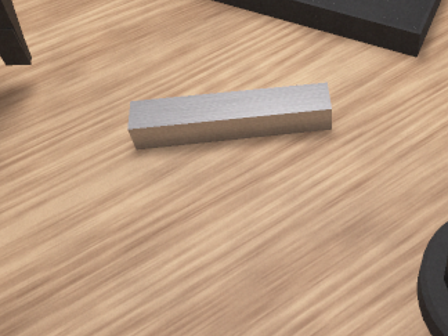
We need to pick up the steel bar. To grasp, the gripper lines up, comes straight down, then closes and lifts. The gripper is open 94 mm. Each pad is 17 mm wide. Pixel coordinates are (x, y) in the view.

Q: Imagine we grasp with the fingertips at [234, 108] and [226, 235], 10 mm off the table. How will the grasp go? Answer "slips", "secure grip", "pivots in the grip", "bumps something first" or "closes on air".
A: bumps something first
